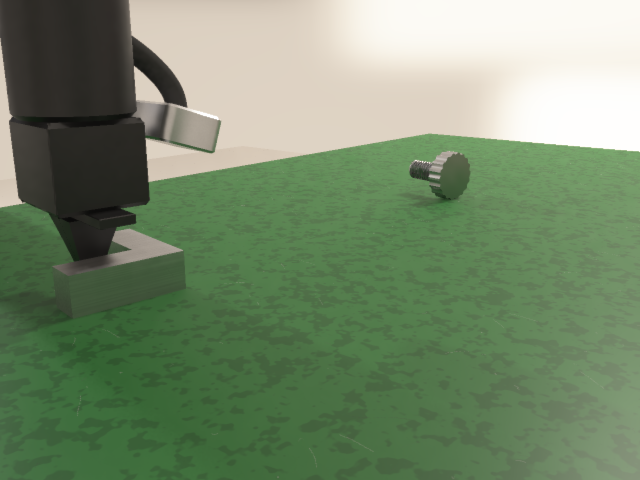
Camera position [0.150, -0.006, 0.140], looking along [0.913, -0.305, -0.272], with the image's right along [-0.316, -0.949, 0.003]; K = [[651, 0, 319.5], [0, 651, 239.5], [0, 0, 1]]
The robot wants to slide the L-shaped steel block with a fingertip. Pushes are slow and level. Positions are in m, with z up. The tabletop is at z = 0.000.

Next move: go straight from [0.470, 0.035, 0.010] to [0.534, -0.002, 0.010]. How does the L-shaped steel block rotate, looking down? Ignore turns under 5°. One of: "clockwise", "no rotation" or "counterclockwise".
clockwise
